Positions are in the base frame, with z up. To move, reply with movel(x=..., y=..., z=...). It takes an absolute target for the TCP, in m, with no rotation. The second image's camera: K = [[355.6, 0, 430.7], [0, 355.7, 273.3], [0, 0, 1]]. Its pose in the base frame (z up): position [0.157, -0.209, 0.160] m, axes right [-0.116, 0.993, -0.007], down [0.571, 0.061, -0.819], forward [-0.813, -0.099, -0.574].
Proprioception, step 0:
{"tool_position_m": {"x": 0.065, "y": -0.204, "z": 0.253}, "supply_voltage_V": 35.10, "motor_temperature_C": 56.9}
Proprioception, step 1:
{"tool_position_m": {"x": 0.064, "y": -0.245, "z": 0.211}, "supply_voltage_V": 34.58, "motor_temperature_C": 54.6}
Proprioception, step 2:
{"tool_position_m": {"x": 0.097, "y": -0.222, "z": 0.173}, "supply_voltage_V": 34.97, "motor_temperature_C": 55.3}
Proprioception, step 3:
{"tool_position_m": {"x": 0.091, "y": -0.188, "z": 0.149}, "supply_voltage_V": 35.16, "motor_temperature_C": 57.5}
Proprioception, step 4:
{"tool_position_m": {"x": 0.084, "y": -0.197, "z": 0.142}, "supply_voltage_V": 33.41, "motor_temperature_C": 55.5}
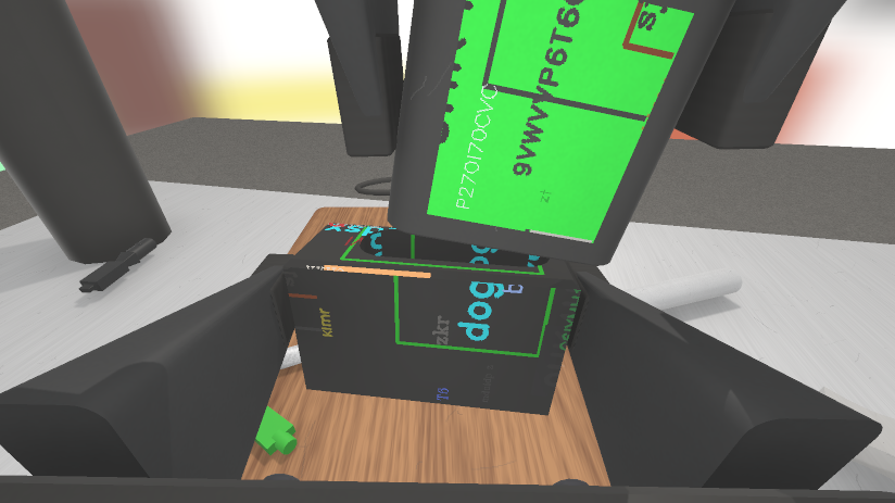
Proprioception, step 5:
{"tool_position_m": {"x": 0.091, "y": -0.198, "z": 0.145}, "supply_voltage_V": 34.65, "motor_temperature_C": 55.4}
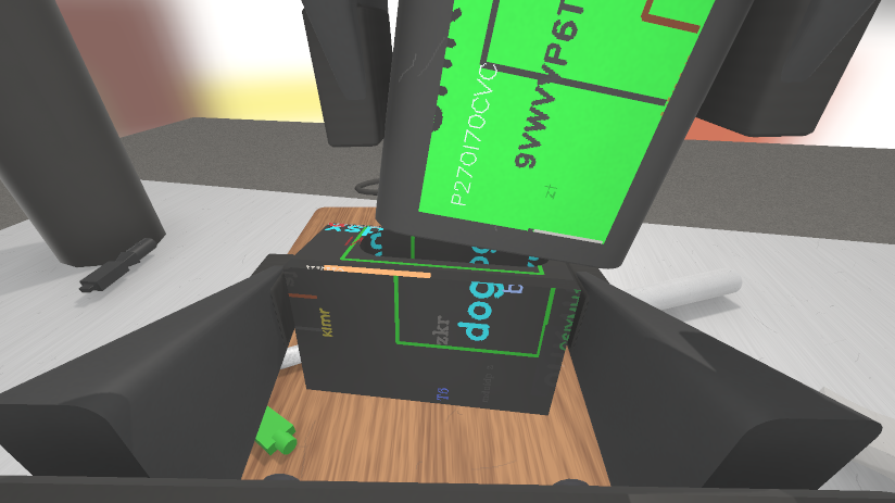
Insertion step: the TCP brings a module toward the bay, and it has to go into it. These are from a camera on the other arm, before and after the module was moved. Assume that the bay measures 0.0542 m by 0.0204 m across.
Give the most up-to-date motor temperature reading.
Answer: 55.4 C
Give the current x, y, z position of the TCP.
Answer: {"x": 0.091, "y": -0.198, "z": 0.145}
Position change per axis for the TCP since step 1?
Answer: {"x": 0.027, "y": 0.047, "z": -0.066}
